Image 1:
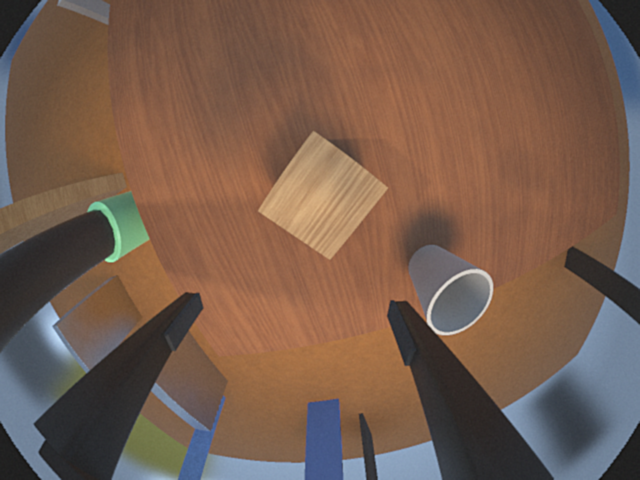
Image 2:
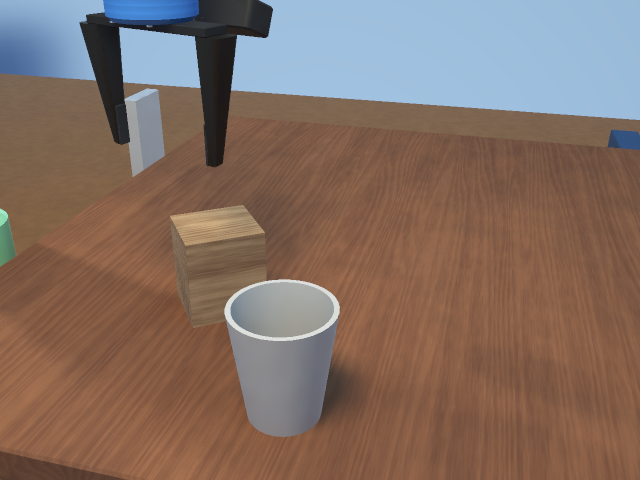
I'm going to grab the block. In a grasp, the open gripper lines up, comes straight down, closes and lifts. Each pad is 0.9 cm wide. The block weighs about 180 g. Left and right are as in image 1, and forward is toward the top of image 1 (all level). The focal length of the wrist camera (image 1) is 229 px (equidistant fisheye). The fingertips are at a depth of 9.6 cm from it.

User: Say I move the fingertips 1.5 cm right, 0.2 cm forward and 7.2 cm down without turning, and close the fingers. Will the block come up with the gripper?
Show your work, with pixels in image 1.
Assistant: Open fingertips: [264, 241] and [383, 244]
Their height above the table: 7.2 cm
Way in: clear.
The fingers overlap it by 0.4 cm from their tips.
They meet a corner or a slope.
That's too steep for friction to hold.
Answer: No

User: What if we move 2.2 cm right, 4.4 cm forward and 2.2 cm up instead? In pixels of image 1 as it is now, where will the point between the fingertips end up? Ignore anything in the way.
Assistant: [354, 224]

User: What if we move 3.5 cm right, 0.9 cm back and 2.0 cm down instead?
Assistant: [361, 297]

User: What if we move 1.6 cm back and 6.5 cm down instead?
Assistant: [302, 269]

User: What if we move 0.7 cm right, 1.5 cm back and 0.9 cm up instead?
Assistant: [306, 346]
